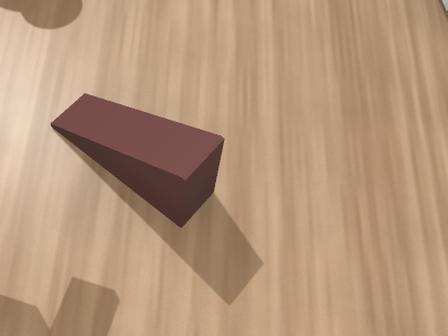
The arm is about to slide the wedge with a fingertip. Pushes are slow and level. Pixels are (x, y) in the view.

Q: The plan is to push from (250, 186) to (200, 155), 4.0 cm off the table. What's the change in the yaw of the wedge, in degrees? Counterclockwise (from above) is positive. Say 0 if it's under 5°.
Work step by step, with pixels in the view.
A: In the view, it goes mostly left.
The center of mass is at (148, 156). Projected to the push's height, it's at (147, 123).
The push's line passes through the center of mass.
Pushing left, through the center of mass, slides it with almost no turn.
Answer: 0
